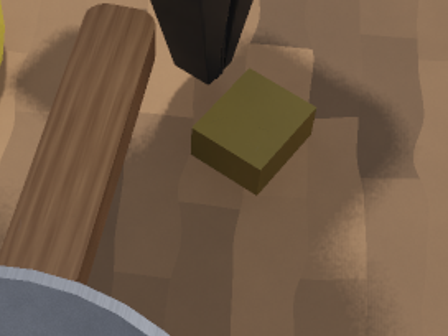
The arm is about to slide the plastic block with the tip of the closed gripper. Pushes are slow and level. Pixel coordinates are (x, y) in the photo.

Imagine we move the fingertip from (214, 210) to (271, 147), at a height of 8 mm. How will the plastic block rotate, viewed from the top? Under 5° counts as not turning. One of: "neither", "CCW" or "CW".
CCW
